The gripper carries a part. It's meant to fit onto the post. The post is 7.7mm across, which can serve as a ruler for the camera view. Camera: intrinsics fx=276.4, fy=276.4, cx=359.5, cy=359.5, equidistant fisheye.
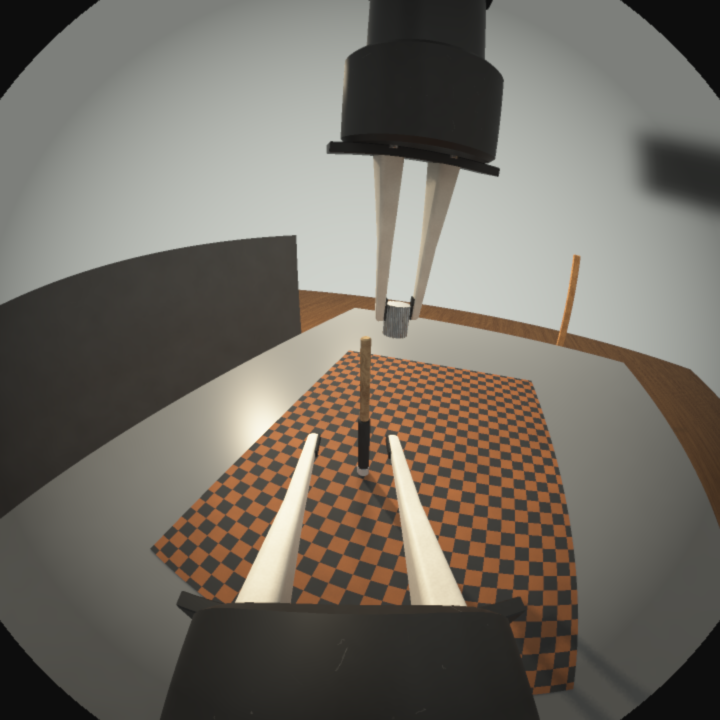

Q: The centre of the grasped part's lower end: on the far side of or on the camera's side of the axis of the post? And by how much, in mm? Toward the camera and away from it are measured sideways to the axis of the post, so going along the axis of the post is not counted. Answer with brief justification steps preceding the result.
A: Leading end at (394, 334), post at (365, 337)
Gap along the axis ≈ 0.7 mm
Pushed straight on, it lands at (394, 335)
Its miss has a component of 3.5 px away from the camera
Scale that way ≈ 0.5 px/mm
Offset = 3.5 / 0.5 = 7.0 mm
Answer: Far side, 7.0 mm
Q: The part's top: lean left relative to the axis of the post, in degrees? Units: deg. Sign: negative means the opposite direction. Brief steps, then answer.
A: Leading end at (394, 334)
20 mm back along its center line: (397, 307)
If it were straight, that would be at (396, 307)
The difference has a component of 1.7 px right
At about 1.45 px/mm, that's 1.7 / 1.45 = 1.2 mm
Its top leans asin(1.2 / 20) = 3° that way, so its leading end points left
Answer: -3
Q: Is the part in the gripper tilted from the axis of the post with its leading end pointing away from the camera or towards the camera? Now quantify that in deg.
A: Towards, 1 deg
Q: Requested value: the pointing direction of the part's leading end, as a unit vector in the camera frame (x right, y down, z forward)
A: [-0.07, 0.91, 0.42]
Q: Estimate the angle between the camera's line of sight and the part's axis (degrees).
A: 71 deg
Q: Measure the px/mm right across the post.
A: 1.4
